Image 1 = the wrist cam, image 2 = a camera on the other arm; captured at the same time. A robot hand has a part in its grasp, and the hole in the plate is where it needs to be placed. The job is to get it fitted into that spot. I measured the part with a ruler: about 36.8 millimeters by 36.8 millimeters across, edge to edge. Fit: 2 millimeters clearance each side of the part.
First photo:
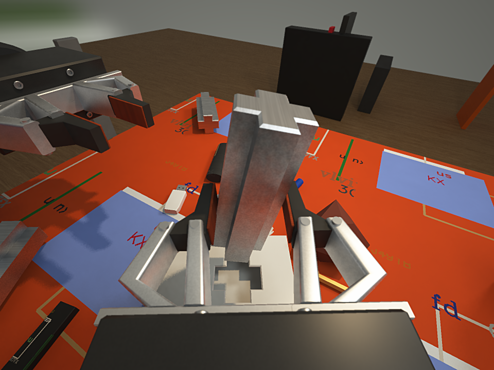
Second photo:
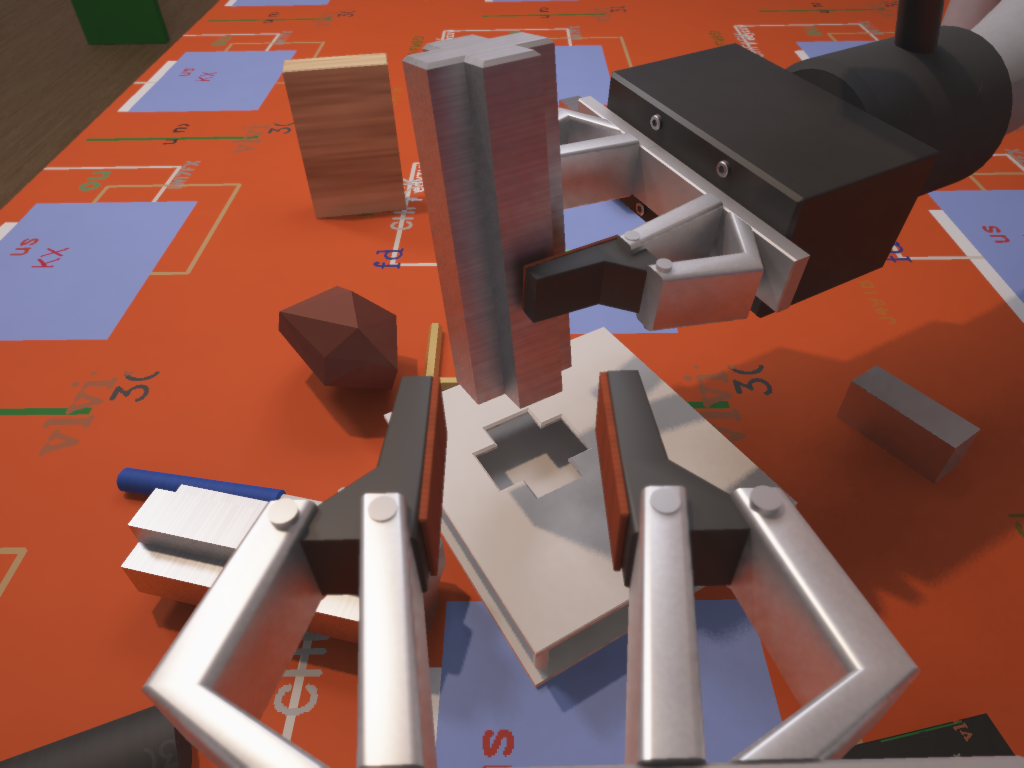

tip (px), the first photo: [236, 239]
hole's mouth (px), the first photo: [237, 277]
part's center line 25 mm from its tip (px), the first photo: [242, 219]
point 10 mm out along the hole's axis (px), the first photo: [238, 272]
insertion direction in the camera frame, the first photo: [-0.05, 0.72, 0.69]
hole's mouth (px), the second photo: [532, 450]
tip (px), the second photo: [514, 376]
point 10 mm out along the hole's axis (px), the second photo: [532, 433]
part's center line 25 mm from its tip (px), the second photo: [507, 314]
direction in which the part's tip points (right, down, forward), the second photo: [0.09, 0.81, 0.58]
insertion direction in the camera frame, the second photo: [0.02, 0.73, 0.68]
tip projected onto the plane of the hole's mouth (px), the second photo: [516, 462]
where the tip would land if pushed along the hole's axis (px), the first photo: [235, 267]

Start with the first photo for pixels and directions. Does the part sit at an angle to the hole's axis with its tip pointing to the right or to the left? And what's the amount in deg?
9 deg left

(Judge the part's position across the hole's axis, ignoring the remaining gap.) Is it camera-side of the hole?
No.

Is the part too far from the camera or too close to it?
Too far from the camera, by 9 mm.
